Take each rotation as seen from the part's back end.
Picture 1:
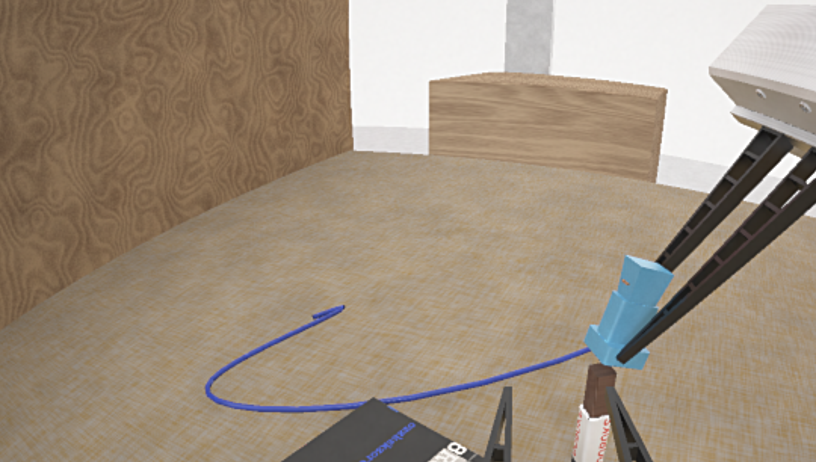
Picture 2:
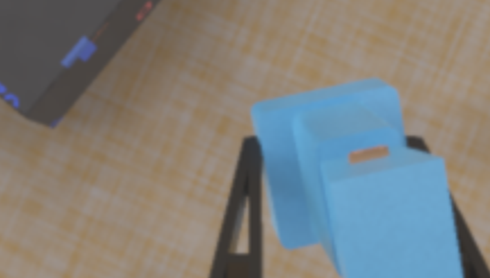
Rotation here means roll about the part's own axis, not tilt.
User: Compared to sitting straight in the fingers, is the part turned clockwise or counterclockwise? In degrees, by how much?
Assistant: Counterclockwise, 11°

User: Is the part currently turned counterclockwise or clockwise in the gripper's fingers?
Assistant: Counterclockwise
